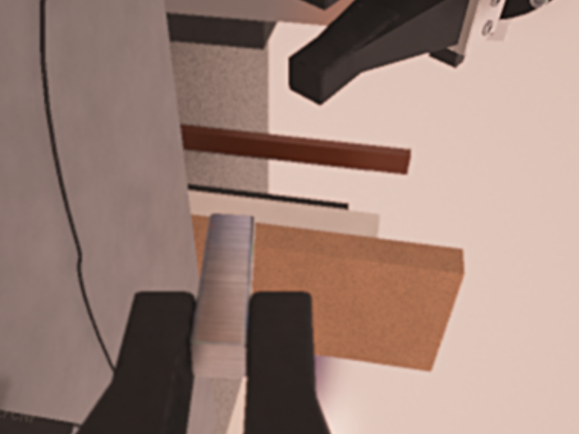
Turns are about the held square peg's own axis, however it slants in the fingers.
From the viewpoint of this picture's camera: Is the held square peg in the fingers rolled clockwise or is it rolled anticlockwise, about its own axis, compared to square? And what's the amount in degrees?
clockwise, 4 degrees
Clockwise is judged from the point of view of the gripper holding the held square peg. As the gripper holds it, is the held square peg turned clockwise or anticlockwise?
clockwise
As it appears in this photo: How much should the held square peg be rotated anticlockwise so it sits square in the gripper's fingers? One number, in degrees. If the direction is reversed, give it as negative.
4
